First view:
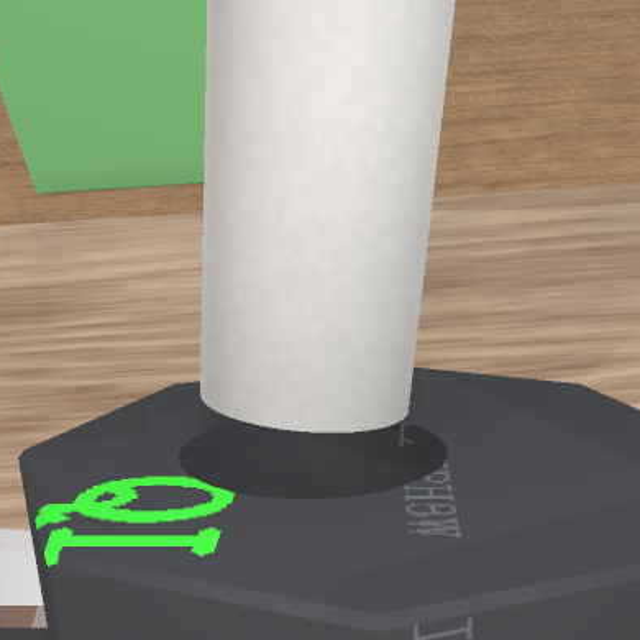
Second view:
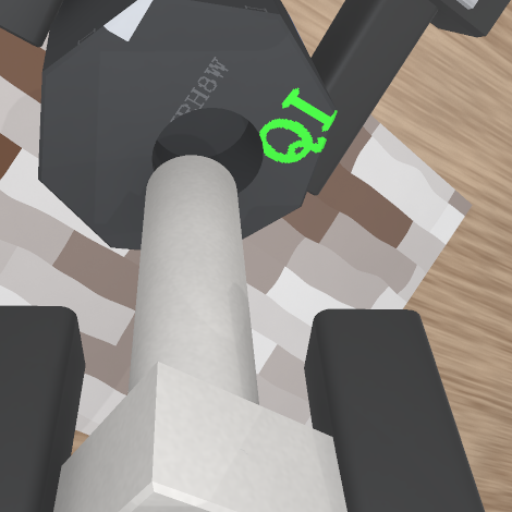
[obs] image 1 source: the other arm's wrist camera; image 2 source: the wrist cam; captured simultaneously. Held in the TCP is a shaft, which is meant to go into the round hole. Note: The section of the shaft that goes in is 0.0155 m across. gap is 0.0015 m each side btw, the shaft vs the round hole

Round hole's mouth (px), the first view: [314, 450]
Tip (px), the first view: [305, 399]

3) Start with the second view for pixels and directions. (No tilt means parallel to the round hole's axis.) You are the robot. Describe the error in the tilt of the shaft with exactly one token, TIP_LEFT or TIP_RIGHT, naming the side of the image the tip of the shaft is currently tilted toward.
TIP_RIGHT

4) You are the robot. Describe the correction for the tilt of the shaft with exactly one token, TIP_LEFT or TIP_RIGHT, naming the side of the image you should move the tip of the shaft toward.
TIP_LEFT
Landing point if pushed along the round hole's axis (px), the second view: [190, 189]
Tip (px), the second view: [191, 195]
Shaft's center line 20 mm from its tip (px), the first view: [325, 102]
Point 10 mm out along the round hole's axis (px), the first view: [309, 302]
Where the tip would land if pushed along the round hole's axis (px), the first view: [306, 421]
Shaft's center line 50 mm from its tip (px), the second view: [193, 443]

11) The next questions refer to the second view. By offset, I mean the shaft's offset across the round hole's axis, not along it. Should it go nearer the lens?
Yes

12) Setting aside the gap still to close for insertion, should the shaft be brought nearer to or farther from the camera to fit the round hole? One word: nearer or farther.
nearer
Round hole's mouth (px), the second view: [207, 158]
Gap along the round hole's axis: 2 mm

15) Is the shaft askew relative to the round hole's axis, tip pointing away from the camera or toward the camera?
Away

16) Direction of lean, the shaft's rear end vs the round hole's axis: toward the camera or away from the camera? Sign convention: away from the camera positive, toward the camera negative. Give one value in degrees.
-4
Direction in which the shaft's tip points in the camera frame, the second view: [0.00, -0.64, 0.76]
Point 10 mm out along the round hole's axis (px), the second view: [214, 194]
